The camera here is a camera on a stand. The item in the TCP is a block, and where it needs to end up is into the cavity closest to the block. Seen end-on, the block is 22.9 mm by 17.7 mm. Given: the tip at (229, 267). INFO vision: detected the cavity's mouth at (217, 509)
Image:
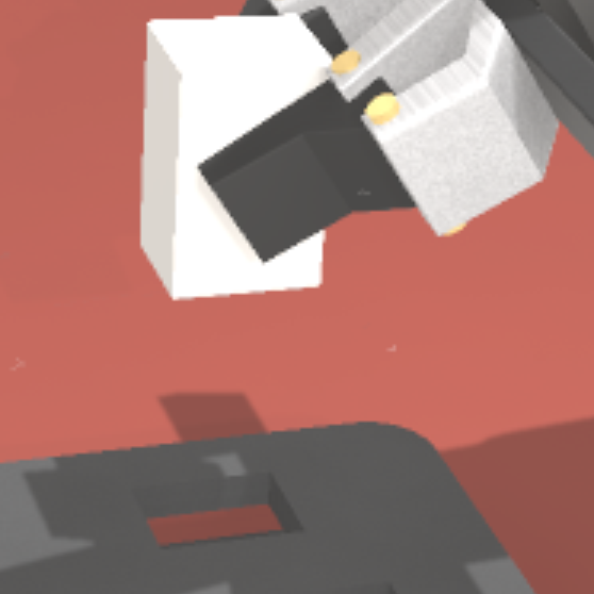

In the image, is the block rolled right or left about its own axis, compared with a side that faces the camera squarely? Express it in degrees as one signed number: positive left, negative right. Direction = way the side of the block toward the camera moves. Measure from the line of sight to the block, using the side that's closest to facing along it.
-18
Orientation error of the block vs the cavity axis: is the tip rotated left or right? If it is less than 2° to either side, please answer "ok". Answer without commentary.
ok
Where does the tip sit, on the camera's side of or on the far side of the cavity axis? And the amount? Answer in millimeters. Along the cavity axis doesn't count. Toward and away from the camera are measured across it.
Camera's side, 0.1 mm
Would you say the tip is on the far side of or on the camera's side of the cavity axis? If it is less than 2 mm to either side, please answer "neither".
neither
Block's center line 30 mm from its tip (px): (239, 84)
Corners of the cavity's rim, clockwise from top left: (130, 488), (270, 471), (305, 530), (161, 549)
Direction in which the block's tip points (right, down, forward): [-0.13, 0.84, 0.53]
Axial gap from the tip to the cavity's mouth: 43.8 mm
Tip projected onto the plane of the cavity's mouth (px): (217, 509)
